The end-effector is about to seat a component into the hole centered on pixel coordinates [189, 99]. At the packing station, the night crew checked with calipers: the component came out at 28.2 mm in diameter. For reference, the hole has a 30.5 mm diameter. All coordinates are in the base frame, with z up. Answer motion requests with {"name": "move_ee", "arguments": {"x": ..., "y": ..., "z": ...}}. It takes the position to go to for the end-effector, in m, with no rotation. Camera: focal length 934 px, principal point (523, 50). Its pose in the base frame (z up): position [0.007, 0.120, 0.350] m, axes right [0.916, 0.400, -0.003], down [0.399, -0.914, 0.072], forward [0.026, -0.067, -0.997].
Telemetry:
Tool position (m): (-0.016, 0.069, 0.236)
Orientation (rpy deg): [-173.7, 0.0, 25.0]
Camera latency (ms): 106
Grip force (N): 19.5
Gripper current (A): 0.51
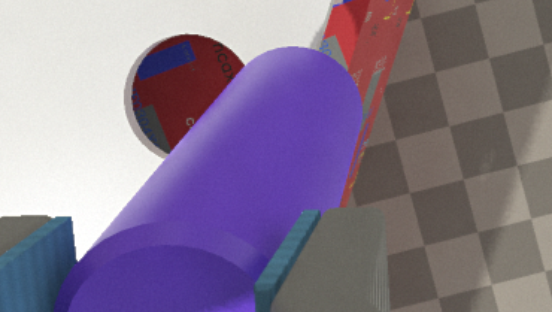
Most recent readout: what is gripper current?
0.51 A

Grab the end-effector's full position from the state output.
(-0.016, 0.069, 0.236)
